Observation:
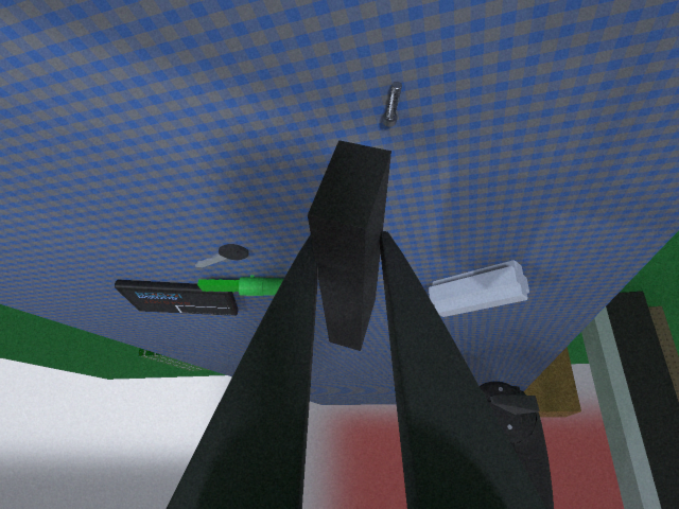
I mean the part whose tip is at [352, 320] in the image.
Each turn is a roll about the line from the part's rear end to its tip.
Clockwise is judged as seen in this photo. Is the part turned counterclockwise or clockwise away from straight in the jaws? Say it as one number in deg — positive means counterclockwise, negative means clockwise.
-16
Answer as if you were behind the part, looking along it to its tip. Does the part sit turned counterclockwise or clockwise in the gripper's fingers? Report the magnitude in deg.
Clockwise, 16°
